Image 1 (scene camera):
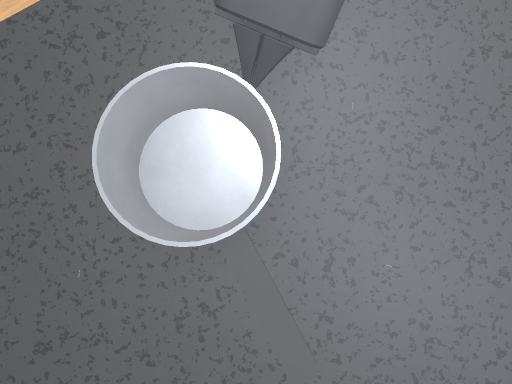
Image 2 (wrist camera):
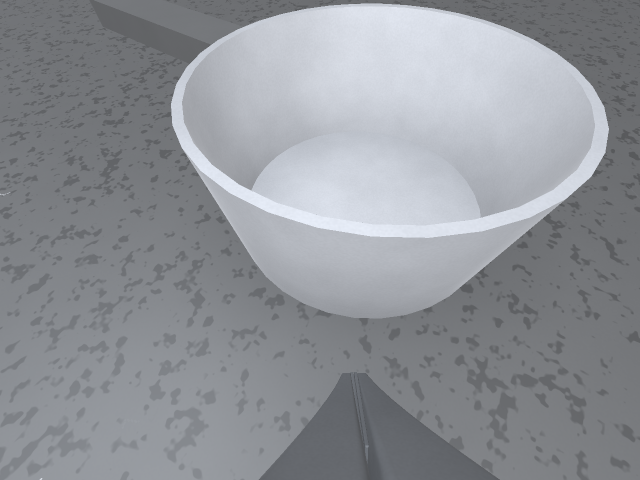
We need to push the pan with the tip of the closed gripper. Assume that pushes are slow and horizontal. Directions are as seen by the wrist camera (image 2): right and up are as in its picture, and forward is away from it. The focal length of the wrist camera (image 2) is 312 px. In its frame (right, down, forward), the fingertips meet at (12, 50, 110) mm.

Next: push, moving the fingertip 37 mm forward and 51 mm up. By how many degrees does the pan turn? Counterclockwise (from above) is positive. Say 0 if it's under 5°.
0
